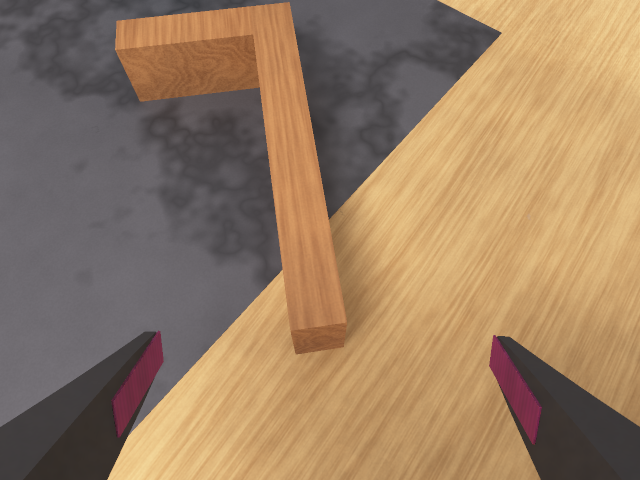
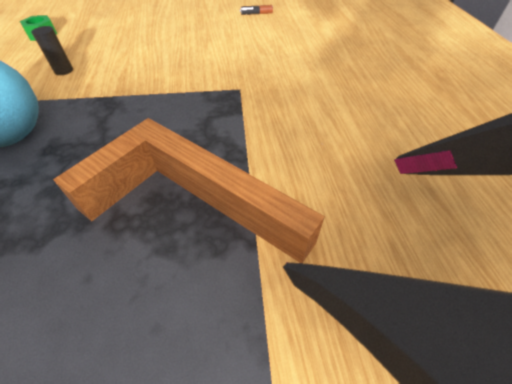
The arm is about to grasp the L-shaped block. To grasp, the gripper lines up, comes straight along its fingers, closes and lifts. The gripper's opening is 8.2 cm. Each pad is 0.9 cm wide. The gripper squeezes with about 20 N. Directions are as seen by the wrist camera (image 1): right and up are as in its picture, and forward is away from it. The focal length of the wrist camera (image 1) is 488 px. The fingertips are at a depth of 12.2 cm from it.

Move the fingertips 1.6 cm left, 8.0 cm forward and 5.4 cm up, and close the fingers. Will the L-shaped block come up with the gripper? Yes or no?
Yes

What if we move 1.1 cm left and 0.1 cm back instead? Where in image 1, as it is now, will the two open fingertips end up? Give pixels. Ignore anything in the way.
[114, 347] and [446, 351]

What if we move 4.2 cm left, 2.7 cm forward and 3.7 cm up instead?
[53, 207] and [321, 209]
